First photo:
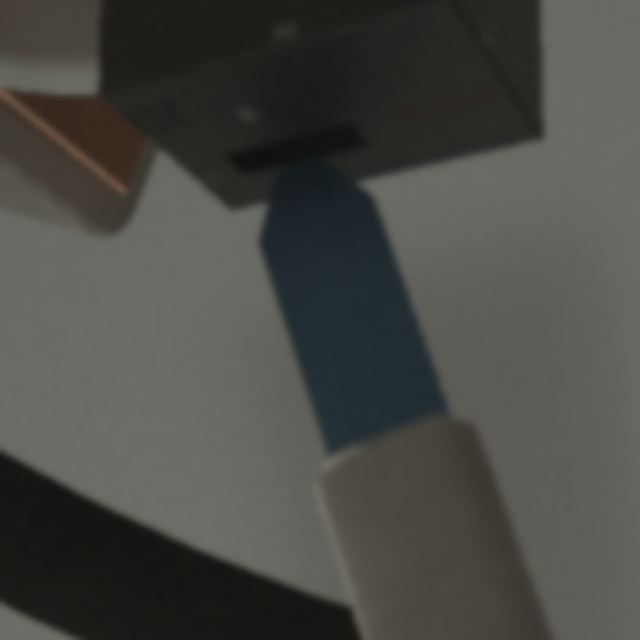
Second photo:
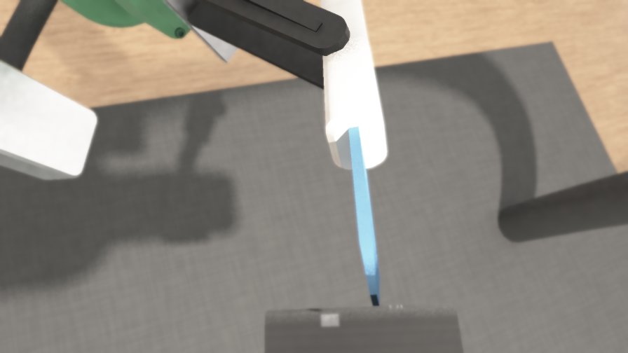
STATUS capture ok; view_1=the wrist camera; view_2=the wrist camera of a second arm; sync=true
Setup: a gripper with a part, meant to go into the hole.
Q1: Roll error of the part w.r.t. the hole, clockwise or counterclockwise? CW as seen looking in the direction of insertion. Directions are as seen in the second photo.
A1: clockwise
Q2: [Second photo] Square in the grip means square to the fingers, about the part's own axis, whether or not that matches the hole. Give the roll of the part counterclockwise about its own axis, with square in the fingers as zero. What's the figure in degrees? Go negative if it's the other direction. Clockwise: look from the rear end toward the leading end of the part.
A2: 11
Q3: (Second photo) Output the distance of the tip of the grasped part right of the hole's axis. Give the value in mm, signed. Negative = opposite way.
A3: 0.2
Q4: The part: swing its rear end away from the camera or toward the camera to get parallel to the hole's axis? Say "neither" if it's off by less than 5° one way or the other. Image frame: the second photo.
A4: toward
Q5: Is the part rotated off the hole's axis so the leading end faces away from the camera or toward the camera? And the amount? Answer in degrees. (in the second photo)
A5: toward, 18°
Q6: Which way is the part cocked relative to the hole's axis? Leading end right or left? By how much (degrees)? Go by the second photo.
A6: right, 1°
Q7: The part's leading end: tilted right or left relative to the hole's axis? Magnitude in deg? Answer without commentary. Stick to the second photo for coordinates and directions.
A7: right, 1°
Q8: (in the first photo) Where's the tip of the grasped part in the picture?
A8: (298, 166)
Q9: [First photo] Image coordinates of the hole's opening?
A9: (297, 150)
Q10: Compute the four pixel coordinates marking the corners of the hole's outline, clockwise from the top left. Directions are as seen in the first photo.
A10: (223, 154), (352, 122), (372, 145), (245, 175)
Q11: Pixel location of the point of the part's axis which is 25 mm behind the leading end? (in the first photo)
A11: (360, 349)
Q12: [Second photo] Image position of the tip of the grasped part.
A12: (374, 300)
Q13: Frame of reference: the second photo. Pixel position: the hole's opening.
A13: (374, 312)
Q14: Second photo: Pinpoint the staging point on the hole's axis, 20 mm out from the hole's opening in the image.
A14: (365, 204)
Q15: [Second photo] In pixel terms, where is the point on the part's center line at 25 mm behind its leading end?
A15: (362, 190)
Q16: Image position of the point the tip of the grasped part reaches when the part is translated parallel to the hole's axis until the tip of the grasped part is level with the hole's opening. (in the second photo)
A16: (375, 312)
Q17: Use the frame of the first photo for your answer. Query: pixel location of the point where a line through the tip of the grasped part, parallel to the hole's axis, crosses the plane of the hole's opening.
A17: (298, 150)
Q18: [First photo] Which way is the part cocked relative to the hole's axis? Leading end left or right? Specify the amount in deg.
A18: left, 16°
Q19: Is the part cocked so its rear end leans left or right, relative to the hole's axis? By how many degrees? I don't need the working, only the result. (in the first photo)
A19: right, 16°
